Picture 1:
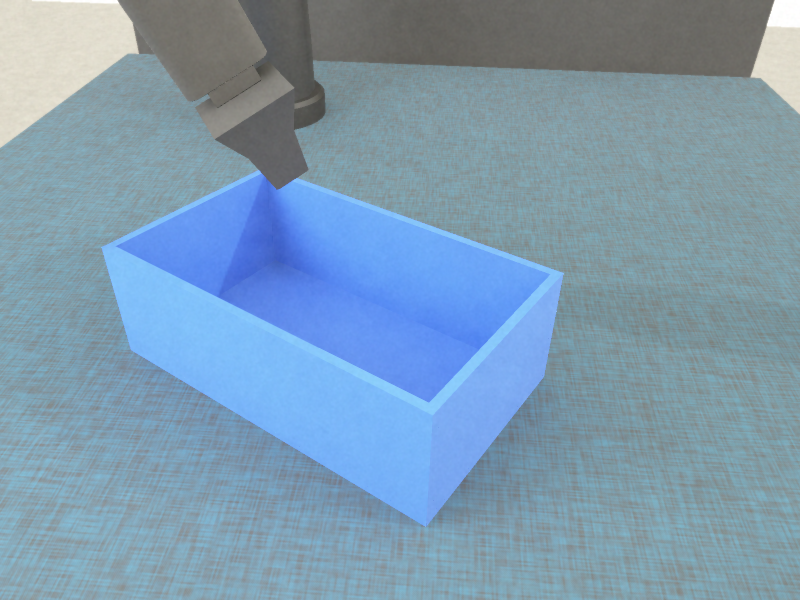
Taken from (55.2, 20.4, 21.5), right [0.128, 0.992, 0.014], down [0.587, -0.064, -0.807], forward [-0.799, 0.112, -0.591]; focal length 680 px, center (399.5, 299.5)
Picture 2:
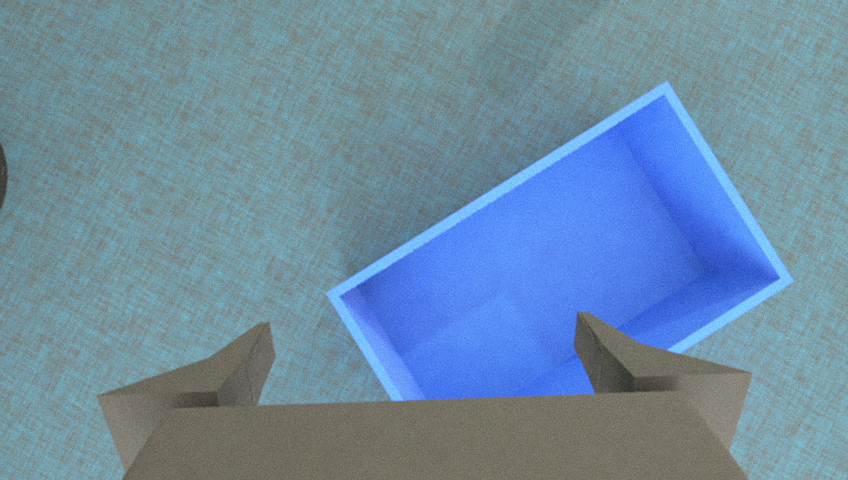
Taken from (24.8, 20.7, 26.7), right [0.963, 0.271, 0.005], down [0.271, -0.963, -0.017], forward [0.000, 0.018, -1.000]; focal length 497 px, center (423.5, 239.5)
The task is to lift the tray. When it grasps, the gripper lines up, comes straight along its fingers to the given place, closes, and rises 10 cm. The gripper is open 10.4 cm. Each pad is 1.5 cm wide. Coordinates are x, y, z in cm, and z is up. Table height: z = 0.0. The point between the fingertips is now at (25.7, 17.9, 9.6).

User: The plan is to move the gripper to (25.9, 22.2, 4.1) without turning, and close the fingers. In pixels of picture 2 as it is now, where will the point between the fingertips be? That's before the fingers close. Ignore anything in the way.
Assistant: (454, 221)

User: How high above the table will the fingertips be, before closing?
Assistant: 4.1 cm

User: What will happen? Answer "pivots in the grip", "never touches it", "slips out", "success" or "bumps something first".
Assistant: success
